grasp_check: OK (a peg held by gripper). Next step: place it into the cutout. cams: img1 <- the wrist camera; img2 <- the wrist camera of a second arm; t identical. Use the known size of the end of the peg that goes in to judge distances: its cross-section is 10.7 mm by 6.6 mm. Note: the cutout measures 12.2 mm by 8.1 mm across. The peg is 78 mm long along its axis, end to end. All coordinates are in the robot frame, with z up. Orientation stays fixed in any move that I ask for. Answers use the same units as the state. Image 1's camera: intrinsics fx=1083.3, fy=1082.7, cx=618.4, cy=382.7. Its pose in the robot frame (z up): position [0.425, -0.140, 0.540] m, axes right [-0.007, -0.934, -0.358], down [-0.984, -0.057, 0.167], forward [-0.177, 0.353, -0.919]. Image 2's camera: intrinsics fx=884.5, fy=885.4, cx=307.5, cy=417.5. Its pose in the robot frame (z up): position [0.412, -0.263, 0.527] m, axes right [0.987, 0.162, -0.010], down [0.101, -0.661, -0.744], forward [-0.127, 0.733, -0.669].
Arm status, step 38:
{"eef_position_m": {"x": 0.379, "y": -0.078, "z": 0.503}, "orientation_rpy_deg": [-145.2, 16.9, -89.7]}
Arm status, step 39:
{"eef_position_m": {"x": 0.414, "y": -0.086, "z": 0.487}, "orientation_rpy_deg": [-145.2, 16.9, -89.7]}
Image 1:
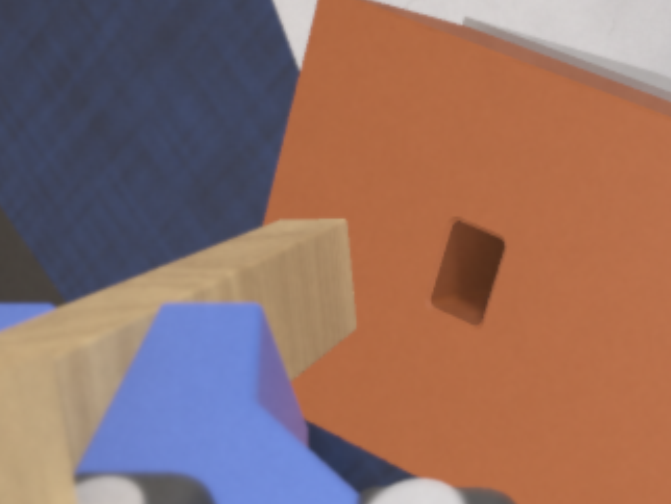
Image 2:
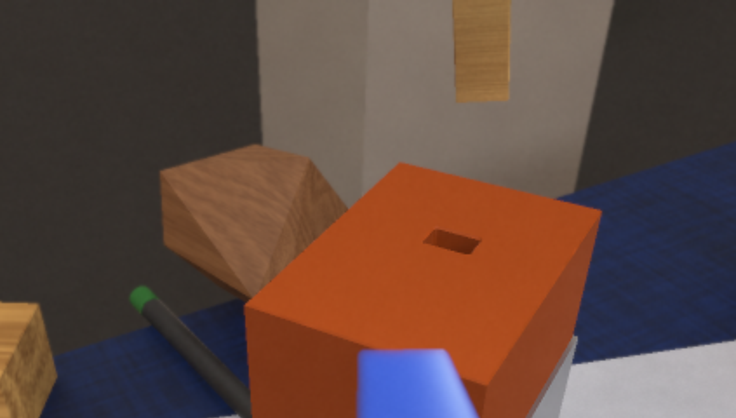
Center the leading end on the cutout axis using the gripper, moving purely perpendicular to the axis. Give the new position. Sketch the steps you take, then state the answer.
Now at {"x": 0.414, "y": -0.086, "z": 0.487}
Move by {"x": -0.003, "y": 0.006, "z": 0.000}
x: 0.414 - 0.003 = 0.411
y: -0.086 + 0.006 = -0.080
z: 0.487 + 0.000 = 0.487
=> {"x": 0.411, "y": -0.080, "z": 0.487}
